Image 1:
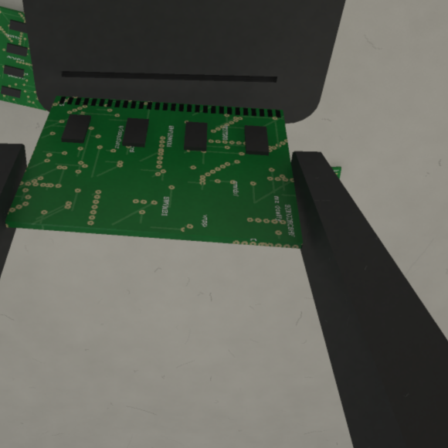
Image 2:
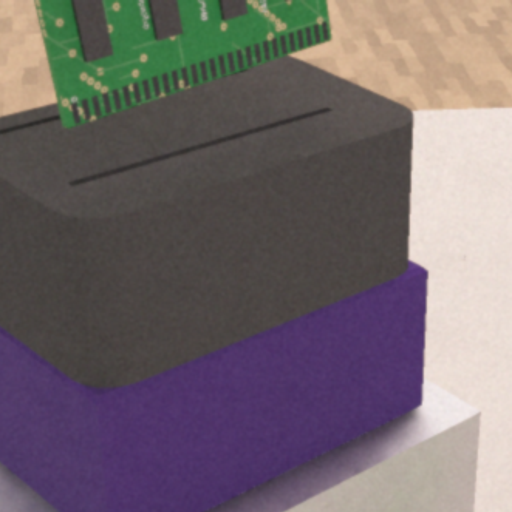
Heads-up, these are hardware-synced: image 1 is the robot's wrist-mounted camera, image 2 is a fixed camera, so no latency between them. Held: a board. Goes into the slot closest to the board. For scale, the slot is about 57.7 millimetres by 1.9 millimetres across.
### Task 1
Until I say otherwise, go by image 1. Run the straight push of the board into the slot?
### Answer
No. Swing the board's back end 3 deg to the right and 7 deg further from the camera, pivoting on its leading end. Then push it straight in.
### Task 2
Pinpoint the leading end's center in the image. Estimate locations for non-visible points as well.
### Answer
(168, 105)
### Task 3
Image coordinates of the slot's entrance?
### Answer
(168, 76)
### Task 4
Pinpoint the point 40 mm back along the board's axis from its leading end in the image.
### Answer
(155, 206)
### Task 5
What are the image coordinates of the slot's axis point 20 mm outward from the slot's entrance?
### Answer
(168, 125)
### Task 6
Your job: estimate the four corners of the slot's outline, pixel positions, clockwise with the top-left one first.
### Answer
(62, 71), (275, 76), (274, 82), (63, 77)
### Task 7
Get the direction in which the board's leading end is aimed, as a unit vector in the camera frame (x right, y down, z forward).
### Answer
[0.08, -0.62, 0.78]
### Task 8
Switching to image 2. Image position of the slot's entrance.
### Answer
(209, 143)
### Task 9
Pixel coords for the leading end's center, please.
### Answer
(206, 81)
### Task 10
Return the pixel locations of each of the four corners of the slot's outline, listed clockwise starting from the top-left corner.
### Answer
(69, 181), (325, 107), (331, 110), (75, 185)
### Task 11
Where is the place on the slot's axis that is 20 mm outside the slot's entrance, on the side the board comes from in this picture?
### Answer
(204, 38)
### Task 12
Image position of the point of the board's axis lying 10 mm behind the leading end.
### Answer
(196, 25)
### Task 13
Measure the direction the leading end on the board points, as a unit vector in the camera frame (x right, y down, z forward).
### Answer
[0.07, 0.87, 0.49]
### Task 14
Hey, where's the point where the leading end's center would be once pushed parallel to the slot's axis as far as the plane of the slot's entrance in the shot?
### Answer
(209, 144)
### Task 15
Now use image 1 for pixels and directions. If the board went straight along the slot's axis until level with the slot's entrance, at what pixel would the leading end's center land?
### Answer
(168, 77)
